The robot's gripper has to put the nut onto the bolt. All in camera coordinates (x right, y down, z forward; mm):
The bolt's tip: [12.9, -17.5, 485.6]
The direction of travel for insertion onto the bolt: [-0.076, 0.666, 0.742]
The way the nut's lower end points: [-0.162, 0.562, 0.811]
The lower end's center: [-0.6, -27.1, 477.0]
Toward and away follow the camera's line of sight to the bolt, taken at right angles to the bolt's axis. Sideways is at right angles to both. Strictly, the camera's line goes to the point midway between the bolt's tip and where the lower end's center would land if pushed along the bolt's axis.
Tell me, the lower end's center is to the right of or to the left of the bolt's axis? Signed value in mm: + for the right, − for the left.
-14.5
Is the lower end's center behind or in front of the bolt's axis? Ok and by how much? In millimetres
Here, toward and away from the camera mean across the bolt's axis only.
Behind, 0.1 mm
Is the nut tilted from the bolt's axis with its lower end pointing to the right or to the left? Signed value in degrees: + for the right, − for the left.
-6
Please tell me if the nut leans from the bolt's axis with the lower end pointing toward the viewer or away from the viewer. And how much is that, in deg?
Away, 7°
